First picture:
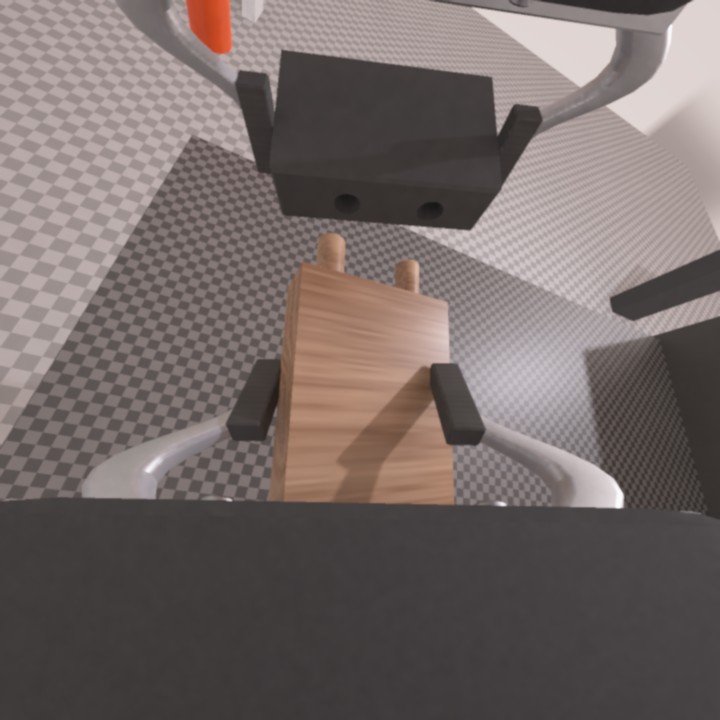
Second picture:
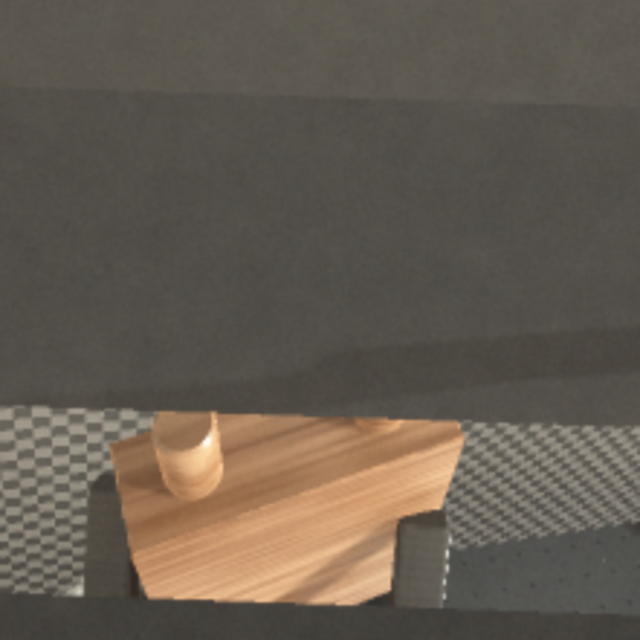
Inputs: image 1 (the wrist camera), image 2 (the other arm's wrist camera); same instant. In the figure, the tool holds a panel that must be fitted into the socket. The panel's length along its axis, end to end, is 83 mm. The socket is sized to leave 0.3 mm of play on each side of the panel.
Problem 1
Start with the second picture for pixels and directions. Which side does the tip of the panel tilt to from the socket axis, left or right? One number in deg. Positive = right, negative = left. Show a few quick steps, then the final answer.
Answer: Tip at [288, 390]
50 mm back along its center line: [288, 525]
If it were straight, that would be at [290, 524]
The difference has a component of 2.1 px left
At about 5.39 px/mm, that's 2.1 / 5.39 = 0.4 mm
Its tail end leans asin(0.4 / 50) = 0° that way
=> 0
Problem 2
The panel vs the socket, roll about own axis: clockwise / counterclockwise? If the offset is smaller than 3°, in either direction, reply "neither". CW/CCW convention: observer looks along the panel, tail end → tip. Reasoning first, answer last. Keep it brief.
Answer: Across its tip, its midline runs from [152, 434] to [412, 350]
Matched to the socket, that would run from [151, 385] to [425, 395]
So it's rolled about 22° clockwise
=> Clockwise
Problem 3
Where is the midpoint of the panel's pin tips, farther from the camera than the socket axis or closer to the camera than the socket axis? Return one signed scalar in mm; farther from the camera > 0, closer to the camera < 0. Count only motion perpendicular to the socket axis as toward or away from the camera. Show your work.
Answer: The second picture: tip at [288, 390], socket at [332, 333]
The first picture: tip at [371, 253], socket at [389, 208]
Let g be the gap along the axis, d the offset away from the second picture's camera, and s the offset to the right in the second picture
s ≈ -5.7 mm
In the second picture it looks 8.2 mm out along the axis: 0.54 g - 0.84 d - 0.04 s = 8.2
In the first picture it looks 13.7 mm out along the axis: 0.77 g + 0.63 d + 0.13 s = 13.7
Solving: g = 17.4 mm, d = 1.7 mm
=> 1.7
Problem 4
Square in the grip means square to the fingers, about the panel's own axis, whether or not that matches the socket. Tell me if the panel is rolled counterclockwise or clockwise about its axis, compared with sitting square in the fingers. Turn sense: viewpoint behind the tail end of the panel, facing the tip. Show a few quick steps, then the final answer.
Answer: Across its tip, its midline runs from [152, 434] to [412, 350]
Square in the fingers, that would run from [153, 376] to [425, 405]
So it's rolled about 26° clockwise
=> Clockwise
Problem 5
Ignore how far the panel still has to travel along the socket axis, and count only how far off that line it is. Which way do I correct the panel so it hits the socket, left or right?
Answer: right
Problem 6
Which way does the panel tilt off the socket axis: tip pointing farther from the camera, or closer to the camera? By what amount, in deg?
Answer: 0°
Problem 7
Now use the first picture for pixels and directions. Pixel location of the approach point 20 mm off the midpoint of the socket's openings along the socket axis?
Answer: [388, 258]
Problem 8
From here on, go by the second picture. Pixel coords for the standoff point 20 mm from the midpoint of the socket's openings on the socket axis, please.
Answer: [328, 411]
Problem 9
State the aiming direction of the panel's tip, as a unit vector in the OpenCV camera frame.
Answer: [0.02, -0.69, -0.72]
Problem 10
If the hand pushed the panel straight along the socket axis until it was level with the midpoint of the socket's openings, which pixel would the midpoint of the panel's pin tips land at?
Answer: [287, 320]
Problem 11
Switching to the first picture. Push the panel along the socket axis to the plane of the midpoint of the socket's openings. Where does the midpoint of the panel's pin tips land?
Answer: [372, 210]
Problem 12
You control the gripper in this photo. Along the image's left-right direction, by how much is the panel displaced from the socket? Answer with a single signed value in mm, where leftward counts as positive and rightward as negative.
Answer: +5.9 mm
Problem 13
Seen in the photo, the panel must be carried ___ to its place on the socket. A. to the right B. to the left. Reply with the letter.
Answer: A
